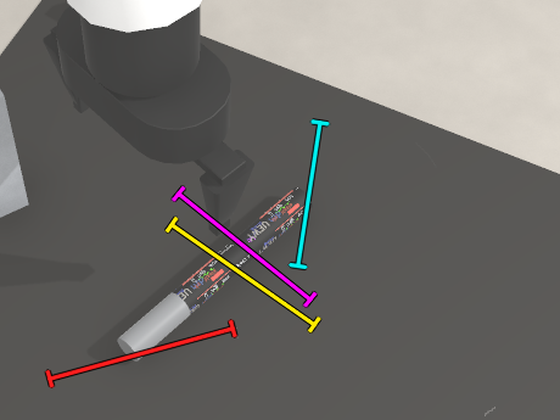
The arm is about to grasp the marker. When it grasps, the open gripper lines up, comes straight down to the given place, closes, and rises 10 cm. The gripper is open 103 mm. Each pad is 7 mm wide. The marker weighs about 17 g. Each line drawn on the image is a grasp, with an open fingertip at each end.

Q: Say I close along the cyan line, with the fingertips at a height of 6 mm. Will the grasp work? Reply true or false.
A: false
